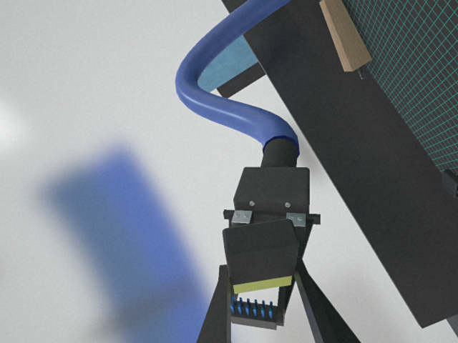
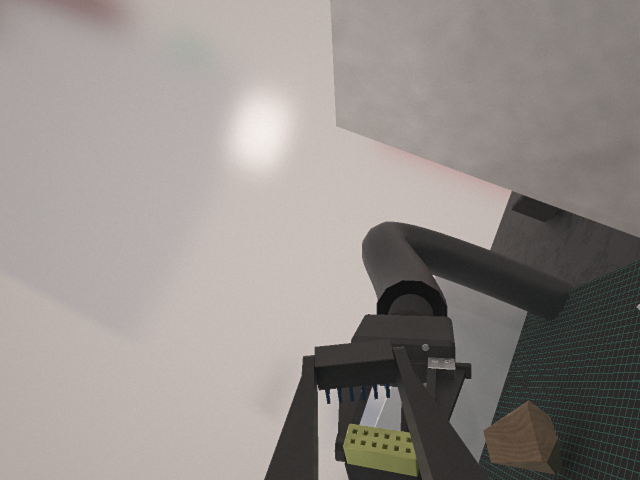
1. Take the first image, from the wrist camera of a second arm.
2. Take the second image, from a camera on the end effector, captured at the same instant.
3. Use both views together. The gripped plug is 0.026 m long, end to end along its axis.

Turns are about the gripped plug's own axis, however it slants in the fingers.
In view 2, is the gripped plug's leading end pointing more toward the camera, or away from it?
Away

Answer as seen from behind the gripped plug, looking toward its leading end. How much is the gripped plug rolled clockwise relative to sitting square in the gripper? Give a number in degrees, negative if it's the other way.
0
